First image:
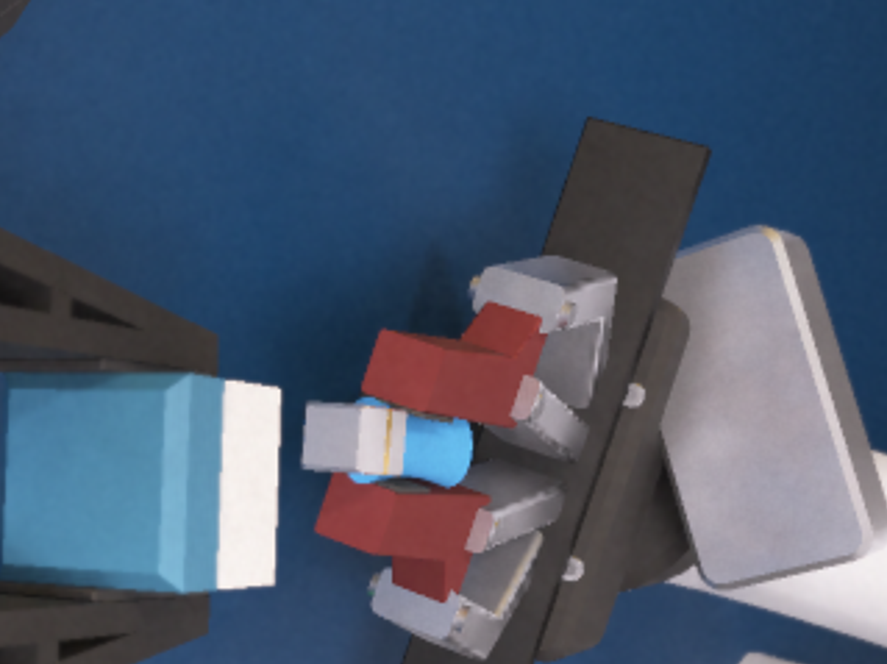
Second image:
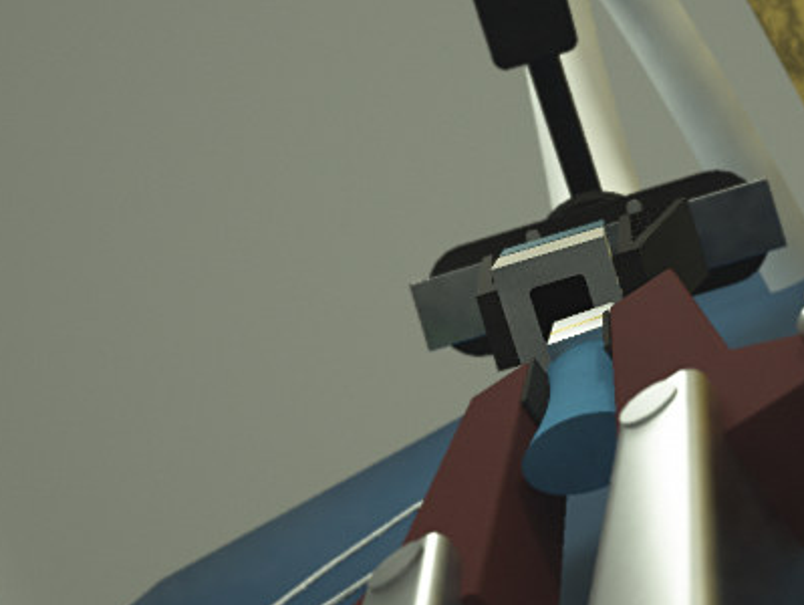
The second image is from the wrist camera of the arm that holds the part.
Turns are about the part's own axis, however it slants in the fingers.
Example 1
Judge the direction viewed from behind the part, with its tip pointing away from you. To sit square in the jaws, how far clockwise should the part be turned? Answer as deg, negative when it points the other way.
-14

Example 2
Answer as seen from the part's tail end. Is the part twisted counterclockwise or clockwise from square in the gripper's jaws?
Clockwise
